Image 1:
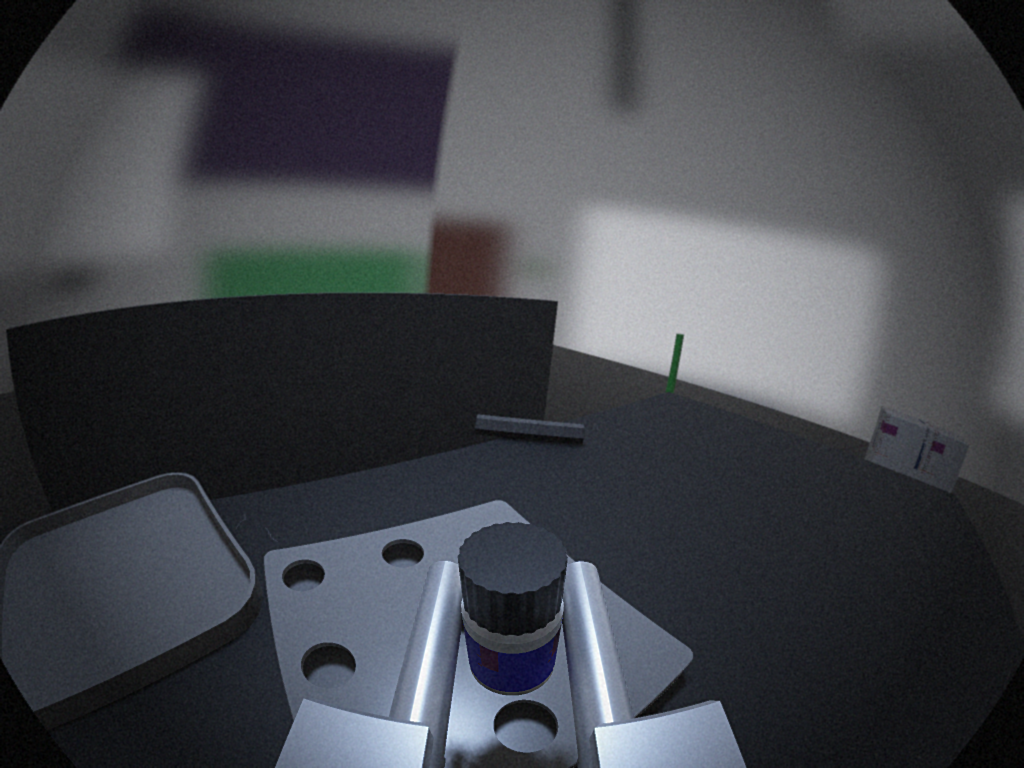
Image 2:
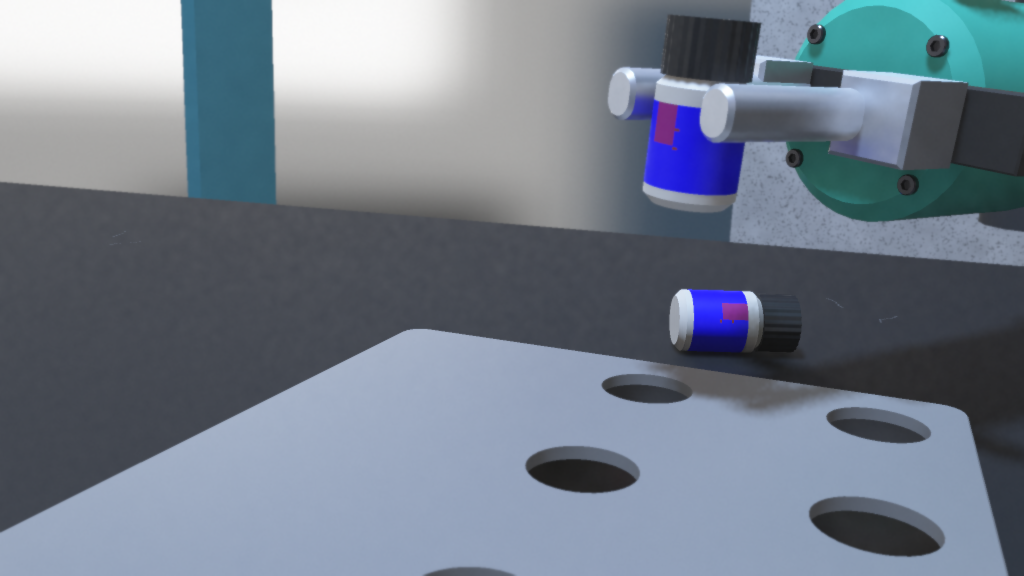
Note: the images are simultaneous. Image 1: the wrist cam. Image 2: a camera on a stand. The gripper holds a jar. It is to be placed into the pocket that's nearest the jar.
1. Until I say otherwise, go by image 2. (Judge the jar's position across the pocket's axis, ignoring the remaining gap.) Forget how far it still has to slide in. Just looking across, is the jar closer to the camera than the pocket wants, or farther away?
closer
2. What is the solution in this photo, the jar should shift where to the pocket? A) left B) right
A
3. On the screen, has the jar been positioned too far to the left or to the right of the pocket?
It has been positioned too far to the right.
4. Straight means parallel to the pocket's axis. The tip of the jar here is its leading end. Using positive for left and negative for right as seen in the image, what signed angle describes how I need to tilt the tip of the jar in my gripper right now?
-3°
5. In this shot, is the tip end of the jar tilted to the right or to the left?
It's tilted to the left.
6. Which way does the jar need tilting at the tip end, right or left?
Right
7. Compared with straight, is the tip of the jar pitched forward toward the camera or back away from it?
The tip is pitched back away from the camera.
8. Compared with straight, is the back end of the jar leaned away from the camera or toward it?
Toward the camera
